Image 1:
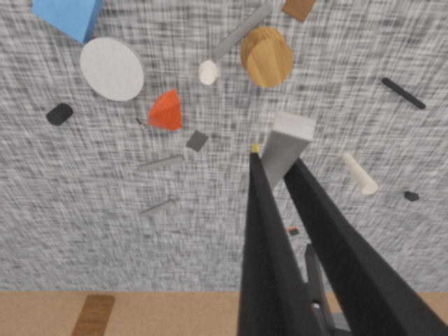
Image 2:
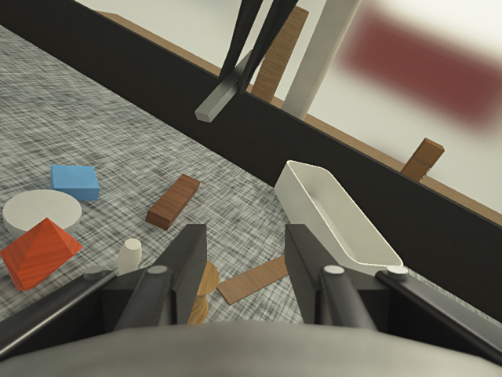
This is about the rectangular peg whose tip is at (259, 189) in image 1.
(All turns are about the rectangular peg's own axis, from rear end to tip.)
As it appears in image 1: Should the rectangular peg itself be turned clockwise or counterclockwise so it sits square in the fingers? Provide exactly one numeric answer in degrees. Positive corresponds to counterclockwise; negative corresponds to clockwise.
21

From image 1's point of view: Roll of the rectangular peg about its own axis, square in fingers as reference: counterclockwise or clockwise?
clockwise
